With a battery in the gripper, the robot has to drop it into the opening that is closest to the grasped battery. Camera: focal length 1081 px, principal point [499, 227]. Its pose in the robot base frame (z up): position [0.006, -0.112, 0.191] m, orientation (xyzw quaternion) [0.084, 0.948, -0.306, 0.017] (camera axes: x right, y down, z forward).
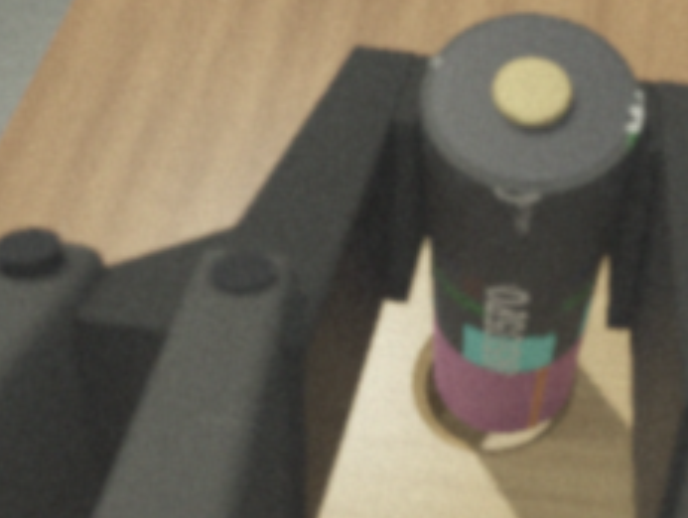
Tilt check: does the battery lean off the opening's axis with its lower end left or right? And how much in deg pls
6° left

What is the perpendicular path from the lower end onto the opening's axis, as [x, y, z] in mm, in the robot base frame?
[1.8, 0.2, 0.0]

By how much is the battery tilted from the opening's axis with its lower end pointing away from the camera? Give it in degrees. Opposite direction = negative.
8

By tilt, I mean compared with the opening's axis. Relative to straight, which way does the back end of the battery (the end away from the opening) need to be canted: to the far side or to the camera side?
Far side

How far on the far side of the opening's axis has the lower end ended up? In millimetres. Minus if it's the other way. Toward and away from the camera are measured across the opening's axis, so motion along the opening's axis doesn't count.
0

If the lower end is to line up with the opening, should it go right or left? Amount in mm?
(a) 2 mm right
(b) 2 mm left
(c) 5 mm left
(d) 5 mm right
b

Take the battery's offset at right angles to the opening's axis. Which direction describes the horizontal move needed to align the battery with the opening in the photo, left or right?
Left

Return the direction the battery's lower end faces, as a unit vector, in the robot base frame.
[0.10, -0.13, -0.99]
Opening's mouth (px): [493, 376]
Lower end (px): [504, 368]
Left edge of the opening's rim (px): [423, 389]
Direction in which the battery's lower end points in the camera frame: [-0.03, 0.48, 0.88]
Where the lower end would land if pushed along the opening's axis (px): [505, 373]
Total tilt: 10°
